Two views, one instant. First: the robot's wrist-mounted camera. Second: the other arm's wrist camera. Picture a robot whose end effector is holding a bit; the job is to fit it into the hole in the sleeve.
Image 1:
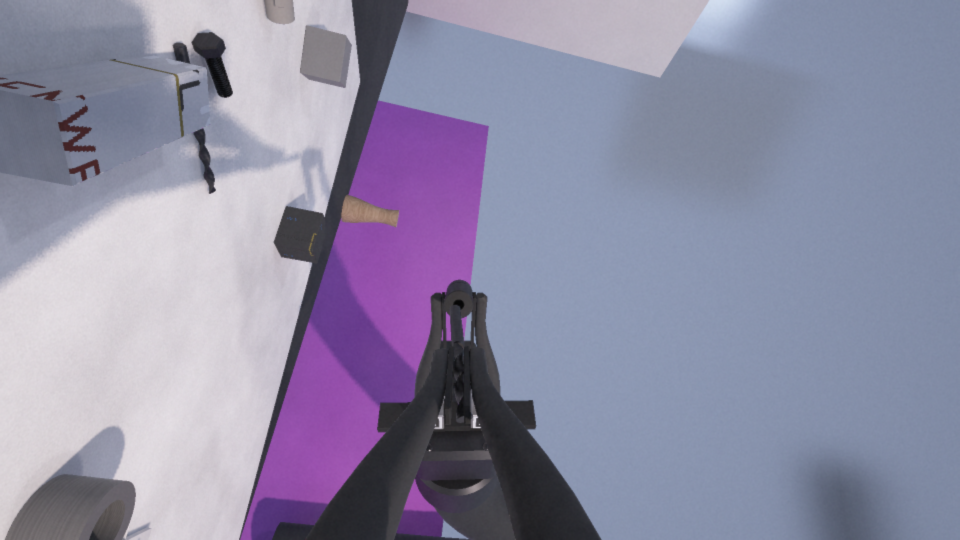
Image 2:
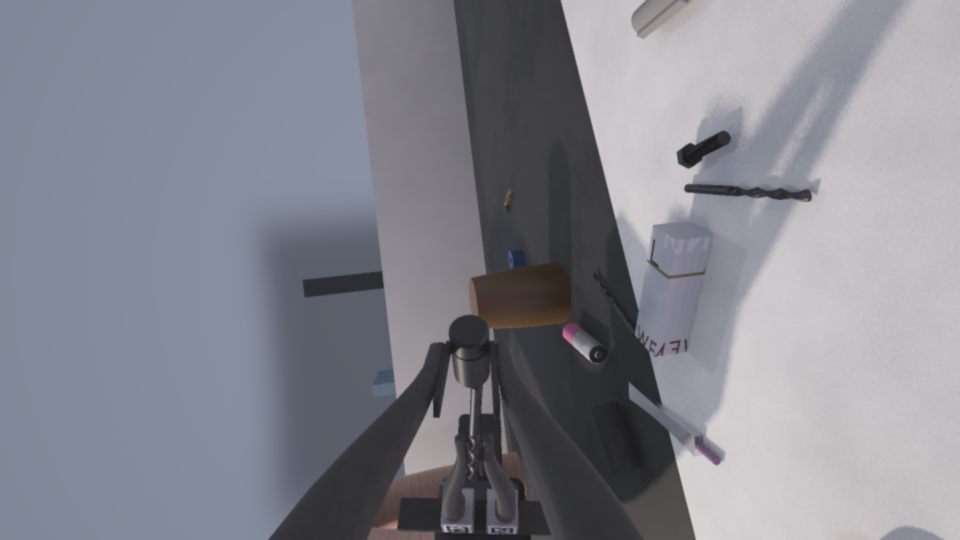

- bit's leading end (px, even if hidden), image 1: [454, 309]
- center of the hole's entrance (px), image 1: [458, 304]
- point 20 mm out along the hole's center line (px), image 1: [457, 318]
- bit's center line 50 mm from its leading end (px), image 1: [462, 388]
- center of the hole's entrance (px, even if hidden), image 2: [472, 372]
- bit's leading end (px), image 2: [476, 384]
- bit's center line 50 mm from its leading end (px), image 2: [472, 462]
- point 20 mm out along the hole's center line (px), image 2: [474, 400]
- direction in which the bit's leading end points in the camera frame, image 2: [0.04, -0.79, -0.61]
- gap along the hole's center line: 9.5 mm
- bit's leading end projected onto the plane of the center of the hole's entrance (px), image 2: [476, 370]
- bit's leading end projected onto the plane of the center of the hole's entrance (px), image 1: [455, 303]
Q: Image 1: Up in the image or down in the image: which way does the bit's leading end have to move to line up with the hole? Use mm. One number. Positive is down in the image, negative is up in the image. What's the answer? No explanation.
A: +0.5
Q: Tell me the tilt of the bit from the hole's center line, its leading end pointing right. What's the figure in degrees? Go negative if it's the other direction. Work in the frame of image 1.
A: -3.3
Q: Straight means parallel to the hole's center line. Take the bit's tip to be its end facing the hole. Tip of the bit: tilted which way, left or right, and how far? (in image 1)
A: 3.3° to the left
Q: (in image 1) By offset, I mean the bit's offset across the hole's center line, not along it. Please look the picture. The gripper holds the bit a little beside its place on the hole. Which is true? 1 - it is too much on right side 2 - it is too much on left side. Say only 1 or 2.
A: 2
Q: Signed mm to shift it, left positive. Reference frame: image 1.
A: -1.3 mm
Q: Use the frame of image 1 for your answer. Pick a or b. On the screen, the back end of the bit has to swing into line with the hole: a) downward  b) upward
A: b
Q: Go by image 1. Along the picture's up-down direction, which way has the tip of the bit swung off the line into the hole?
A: Upward
